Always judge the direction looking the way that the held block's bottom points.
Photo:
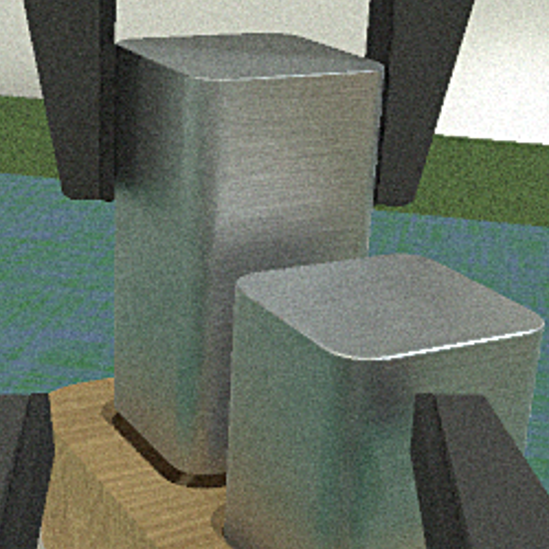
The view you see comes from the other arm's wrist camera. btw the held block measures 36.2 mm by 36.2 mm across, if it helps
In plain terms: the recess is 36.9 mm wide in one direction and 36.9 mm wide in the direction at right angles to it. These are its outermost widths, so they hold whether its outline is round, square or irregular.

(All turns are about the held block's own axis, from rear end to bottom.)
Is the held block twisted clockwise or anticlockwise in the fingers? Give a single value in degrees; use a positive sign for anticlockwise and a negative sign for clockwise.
+24
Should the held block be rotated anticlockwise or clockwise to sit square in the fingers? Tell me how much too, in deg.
24° clockwise
